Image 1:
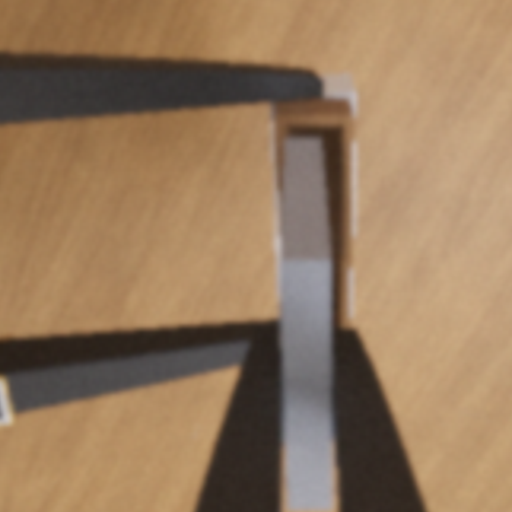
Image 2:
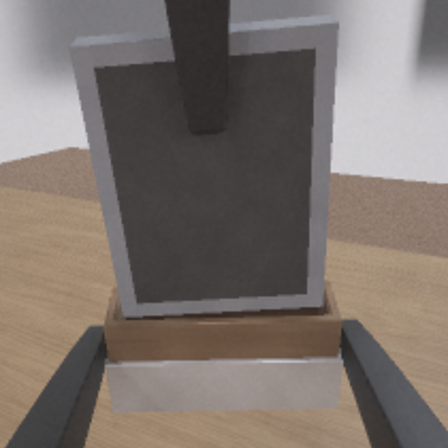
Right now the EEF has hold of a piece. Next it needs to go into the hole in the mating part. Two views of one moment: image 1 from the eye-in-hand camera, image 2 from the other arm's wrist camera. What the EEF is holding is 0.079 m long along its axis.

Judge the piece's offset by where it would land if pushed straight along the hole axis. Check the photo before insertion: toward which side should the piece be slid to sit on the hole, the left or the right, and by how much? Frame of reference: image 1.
The right, 3.2 mm
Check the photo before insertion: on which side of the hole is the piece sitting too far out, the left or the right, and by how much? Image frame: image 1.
The left, 3.2 mm
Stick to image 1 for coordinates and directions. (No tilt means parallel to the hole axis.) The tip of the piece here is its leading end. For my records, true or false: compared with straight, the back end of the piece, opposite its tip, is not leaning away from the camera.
True
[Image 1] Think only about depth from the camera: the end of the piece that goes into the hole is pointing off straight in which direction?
Away from the camera
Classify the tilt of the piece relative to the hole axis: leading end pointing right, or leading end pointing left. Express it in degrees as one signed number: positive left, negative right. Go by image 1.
-1
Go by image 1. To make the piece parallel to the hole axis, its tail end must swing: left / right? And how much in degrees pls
Right, 1°
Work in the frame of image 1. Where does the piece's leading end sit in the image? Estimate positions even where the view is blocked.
(304, 239)
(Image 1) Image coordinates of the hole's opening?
(315, 235)
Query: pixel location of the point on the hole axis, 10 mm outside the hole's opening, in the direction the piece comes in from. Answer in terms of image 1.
(316, 251)
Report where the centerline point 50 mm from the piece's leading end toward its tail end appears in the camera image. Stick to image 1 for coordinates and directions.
(306, 325)
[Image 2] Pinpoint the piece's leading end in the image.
(221, 302)
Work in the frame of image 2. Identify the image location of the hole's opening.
(220, 301)
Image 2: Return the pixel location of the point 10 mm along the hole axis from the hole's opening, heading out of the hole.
(220, 275)
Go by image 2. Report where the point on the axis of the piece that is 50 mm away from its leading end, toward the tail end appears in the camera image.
(210, 149)
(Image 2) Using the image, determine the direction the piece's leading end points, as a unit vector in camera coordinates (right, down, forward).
[0.09, 0.82, 0.56]
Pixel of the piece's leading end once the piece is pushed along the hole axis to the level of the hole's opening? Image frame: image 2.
(221, 307)
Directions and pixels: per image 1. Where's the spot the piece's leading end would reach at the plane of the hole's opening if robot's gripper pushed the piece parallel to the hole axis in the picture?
(304, 236)
